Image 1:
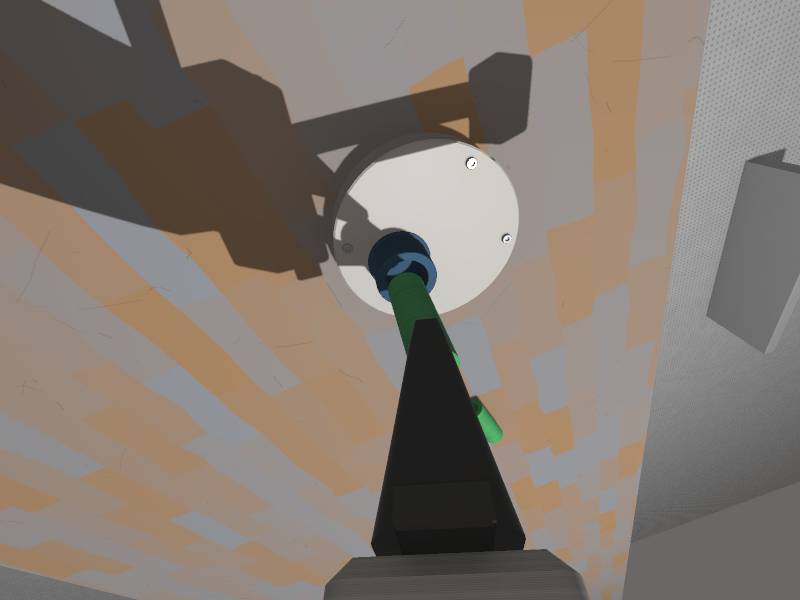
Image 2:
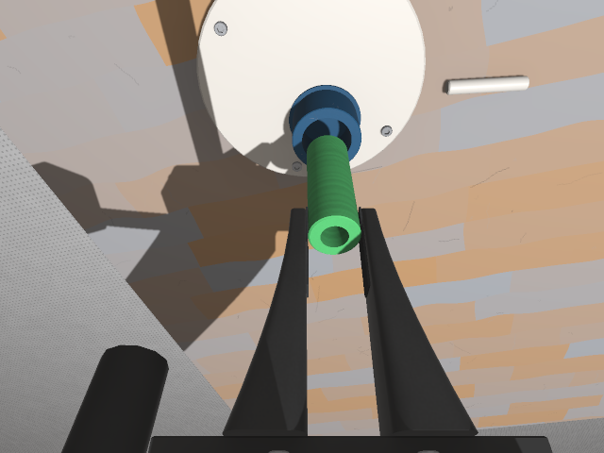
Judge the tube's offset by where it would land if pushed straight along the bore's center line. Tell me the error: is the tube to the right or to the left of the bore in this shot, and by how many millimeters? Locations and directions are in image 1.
To the left, 2.2 millimeters
